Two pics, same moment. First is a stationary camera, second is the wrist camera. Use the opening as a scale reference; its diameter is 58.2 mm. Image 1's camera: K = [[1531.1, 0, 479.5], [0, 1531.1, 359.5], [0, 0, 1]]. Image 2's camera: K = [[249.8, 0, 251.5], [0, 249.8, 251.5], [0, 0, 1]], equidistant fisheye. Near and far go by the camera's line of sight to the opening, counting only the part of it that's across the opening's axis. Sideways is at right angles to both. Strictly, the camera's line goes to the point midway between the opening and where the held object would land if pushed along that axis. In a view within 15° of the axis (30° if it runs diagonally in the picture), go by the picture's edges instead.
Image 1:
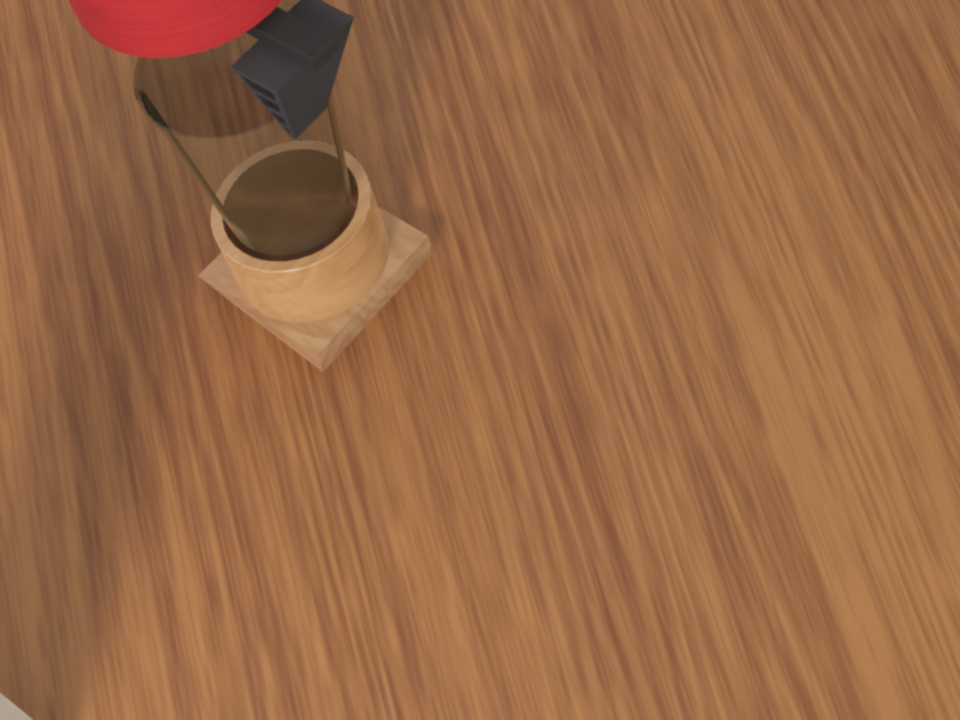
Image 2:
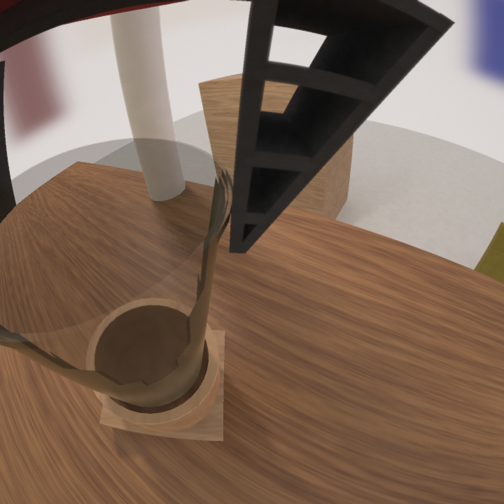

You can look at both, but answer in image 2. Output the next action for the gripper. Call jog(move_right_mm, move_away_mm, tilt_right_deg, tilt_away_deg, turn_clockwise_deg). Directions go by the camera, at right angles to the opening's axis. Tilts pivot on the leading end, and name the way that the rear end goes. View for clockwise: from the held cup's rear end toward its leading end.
jog(0.0, 0.0, 0, 0, 0)
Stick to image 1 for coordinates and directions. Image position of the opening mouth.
x=290, y=204
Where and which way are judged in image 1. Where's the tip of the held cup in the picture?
x=289, y=203
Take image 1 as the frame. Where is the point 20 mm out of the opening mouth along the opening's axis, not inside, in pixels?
x=277, y=174
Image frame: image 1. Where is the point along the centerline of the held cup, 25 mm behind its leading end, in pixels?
x=273, y=166
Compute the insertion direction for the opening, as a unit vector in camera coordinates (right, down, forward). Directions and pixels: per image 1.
[0.15, 0.52, 0.84]
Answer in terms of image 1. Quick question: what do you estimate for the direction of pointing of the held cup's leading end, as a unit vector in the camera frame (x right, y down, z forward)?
[0.15, 0.52, 0.84]
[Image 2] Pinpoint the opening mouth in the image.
x=148, y=354
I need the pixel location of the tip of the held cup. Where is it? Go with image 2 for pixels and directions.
x=148, y=354
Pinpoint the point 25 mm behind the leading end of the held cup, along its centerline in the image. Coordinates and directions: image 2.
x=134, y=329
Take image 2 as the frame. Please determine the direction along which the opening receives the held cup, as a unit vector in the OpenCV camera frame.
[-0.10, 0.72, 0.69]
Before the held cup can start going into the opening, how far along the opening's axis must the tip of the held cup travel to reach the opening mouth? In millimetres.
0.1 mm
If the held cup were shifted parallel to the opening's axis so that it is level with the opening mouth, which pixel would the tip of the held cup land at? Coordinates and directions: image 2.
x=148, y=354
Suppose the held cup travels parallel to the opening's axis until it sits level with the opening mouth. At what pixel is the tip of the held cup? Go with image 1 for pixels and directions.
x=290, y=204
